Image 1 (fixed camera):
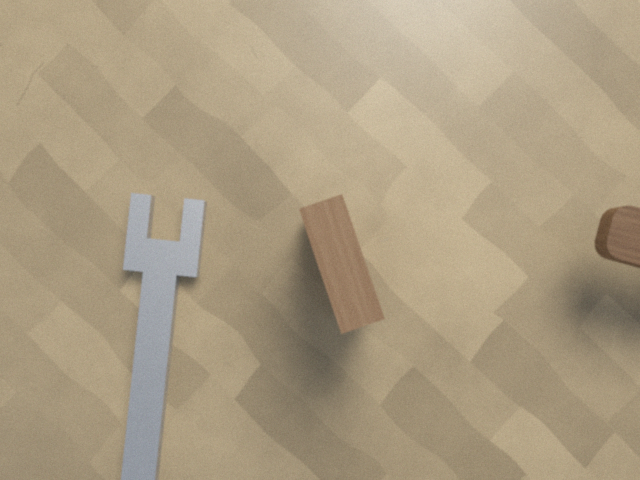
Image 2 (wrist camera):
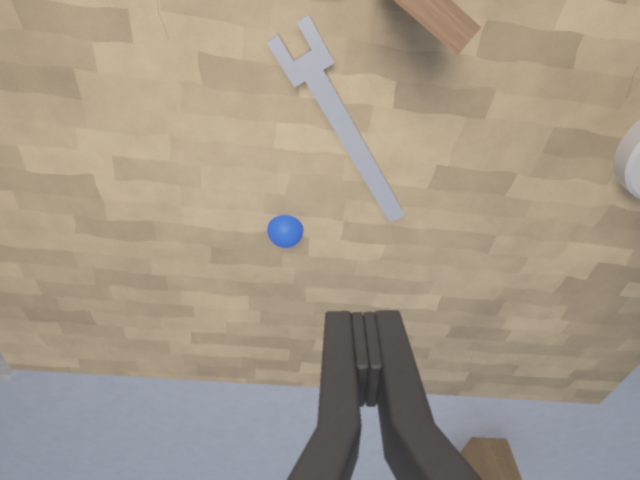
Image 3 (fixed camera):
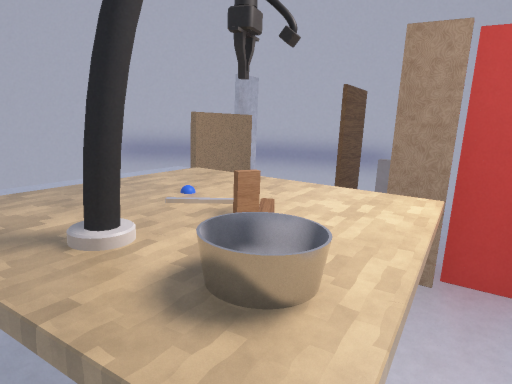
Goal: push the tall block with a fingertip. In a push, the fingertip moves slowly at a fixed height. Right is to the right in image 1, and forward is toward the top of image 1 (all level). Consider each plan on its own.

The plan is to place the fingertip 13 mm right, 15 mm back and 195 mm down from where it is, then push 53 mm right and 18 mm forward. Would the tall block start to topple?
Yes

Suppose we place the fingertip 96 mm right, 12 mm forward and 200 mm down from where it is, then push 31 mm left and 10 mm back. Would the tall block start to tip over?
Yes

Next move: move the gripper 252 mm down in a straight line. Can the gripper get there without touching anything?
No

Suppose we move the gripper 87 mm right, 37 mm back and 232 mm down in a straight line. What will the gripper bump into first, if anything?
The tall block

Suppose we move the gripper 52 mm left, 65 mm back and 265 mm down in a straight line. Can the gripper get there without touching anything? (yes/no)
no
